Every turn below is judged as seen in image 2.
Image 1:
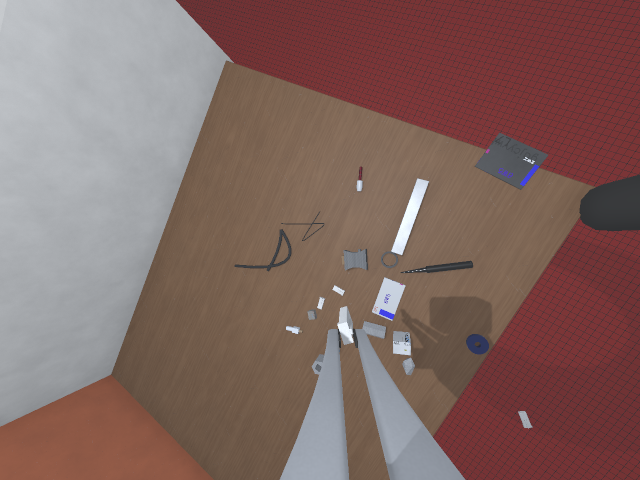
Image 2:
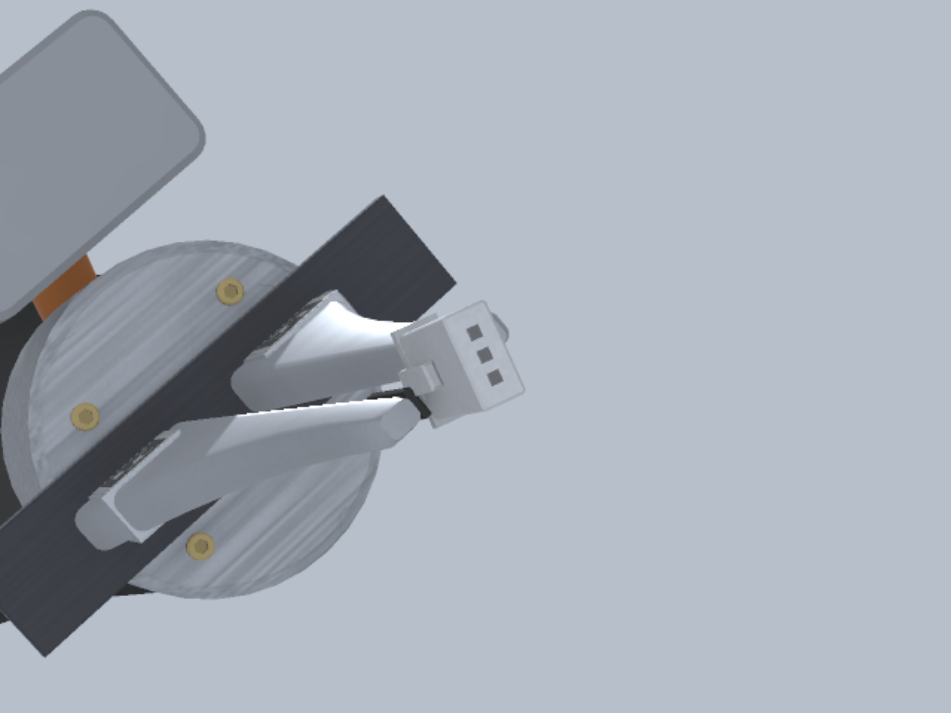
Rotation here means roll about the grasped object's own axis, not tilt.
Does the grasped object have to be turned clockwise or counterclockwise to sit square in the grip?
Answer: counterclockwise
